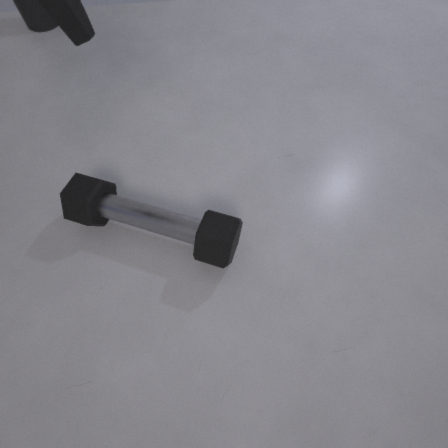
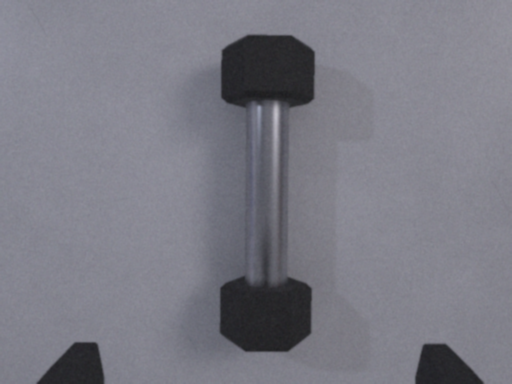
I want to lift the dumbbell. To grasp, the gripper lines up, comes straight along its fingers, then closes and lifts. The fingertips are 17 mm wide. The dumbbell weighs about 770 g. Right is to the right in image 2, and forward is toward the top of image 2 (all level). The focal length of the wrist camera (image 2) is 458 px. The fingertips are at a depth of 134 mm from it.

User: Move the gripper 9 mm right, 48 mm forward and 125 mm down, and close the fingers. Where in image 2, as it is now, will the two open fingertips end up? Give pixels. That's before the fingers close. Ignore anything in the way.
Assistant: (189, 186) and (354, 187)

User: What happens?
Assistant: It's held firmly, and lifts cleanly.

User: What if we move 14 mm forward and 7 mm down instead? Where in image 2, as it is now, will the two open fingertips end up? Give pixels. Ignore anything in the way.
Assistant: (108, 307) and (410, 308)

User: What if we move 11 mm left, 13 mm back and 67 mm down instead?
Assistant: (125, 328) and (337, 329)
